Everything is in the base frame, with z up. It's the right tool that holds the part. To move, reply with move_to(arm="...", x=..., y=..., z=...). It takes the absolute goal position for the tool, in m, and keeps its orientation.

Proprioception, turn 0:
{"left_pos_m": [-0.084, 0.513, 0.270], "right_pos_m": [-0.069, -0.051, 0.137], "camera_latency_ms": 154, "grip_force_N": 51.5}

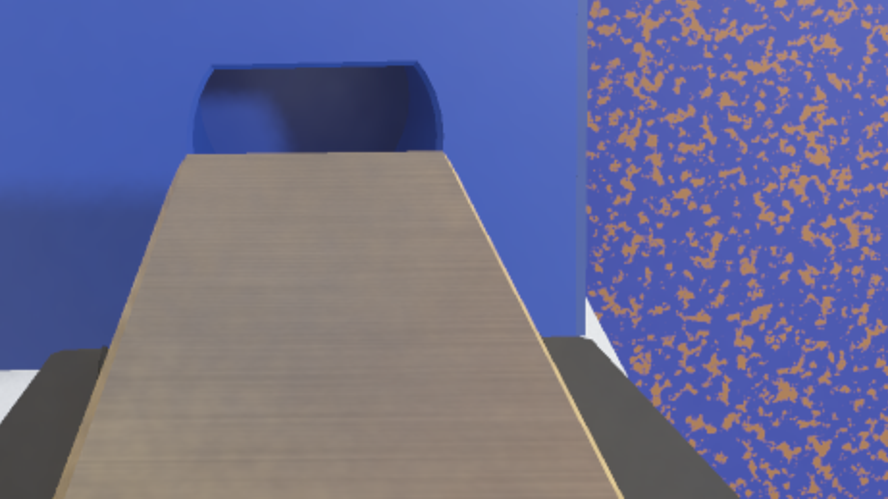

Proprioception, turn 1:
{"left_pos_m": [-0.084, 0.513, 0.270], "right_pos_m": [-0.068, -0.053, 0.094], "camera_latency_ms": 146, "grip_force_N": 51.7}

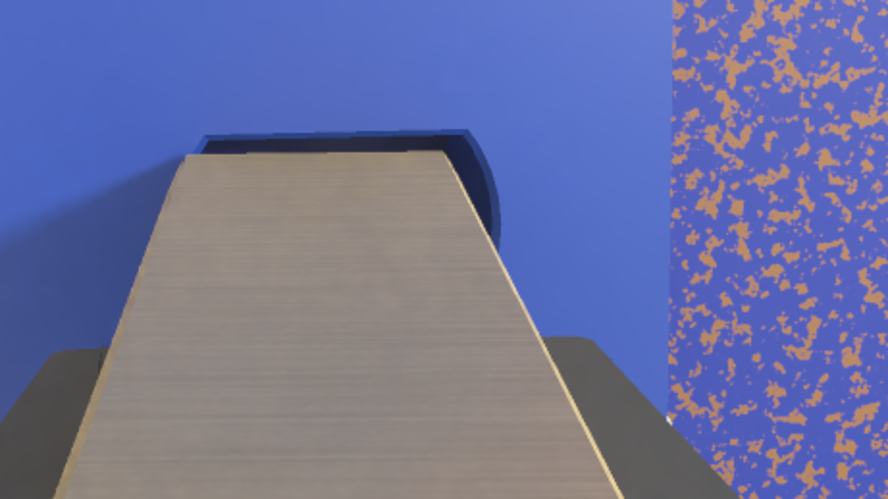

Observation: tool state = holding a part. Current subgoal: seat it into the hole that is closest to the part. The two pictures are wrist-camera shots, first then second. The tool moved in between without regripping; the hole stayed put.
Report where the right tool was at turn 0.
[-0.069, -0.051, 0.137]
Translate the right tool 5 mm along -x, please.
move_to(arm="right", x=-0.073, y=-0.053, z=0.094)
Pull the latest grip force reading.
51.7 N
